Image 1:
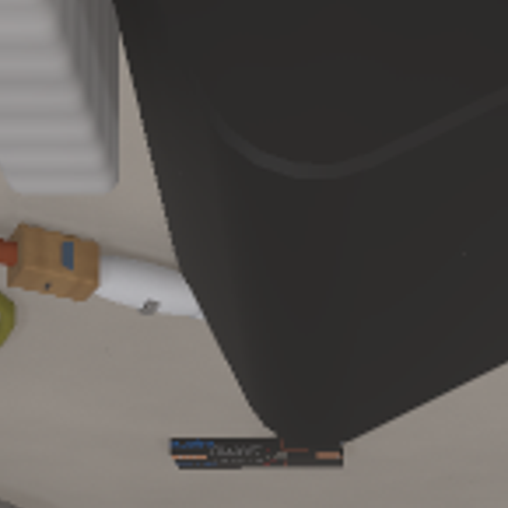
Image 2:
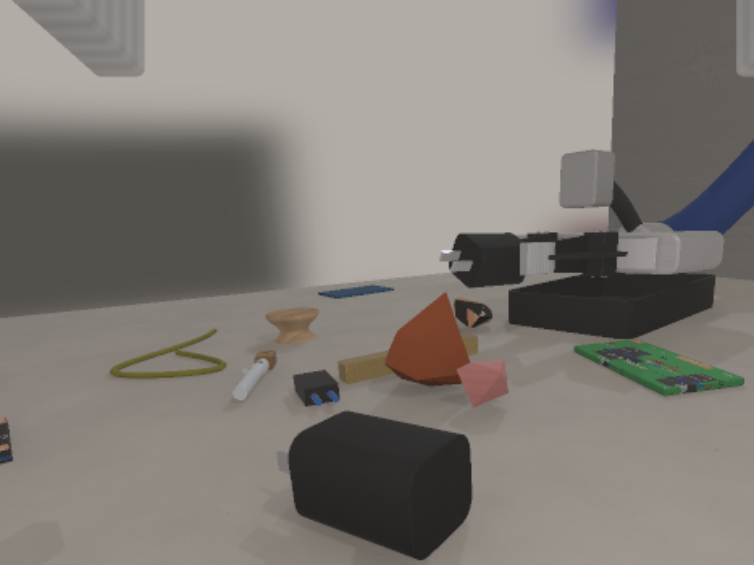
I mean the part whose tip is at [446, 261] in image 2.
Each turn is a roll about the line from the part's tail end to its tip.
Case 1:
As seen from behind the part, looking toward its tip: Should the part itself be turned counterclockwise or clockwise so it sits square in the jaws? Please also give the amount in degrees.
27 degrees clockwise
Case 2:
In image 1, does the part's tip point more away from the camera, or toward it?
Away
